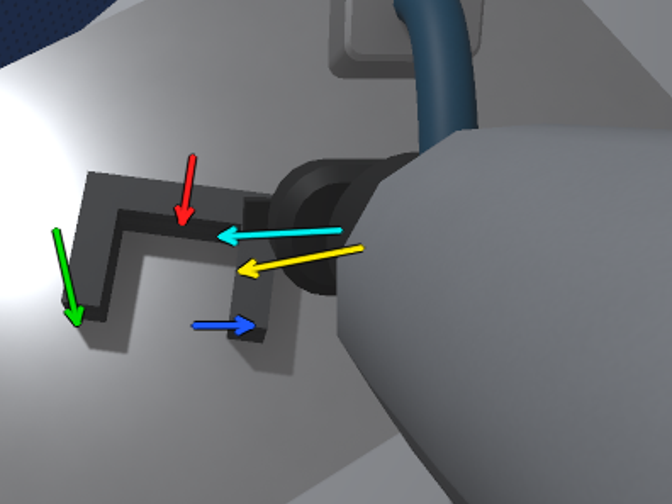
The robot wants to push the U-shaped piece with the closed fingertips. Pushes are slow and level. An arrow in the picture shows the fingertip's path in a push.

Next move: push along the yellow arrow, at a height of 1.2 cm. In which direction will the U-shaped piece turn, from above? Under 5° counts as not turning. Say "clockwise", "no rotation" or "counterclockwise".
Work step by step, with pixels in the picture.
The push goes from (361, 248) to (241, 271).
In the picture, it goes mostly left.
The center of mass is at (177, 243).
The push's line passes below the center of mass.
Pushing left, below the center of mass, turns it clockwise.
Answer: clockwise
